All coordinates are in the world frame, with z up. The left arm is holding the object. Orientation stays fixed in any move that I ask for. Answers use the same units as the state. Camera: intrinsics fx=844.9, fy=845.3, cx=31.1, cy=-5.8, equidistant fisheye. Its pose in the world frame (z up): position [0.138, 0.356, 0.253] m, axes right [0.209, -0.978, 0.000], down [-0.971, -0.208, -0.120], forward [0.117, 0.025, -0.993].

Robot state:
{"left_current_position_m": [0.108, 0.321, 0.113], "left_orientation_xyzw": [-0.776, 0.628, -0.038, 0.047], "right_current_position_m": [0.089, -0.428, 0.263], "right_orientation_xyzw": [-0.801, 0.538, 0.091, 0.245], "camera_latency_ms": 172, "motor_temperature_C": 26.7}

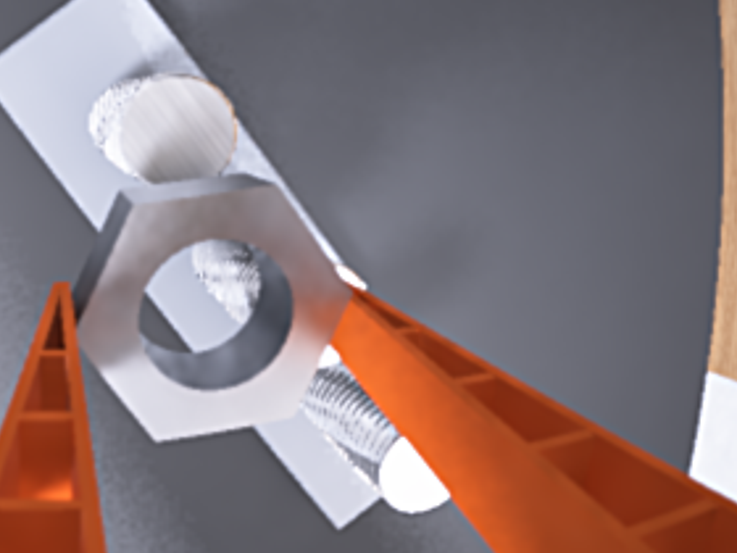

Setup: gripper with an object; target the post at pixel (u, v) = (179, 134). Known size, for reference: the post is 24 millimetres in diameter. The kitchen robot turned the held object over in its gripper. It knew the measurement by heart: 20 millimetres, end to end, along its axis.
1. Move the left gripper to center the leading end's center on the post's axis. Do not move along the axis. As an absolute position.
[0.134, 0.327, 0.113]

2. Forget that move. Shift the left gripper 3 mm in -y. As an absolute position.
[0.108, 0.318, 0.113]
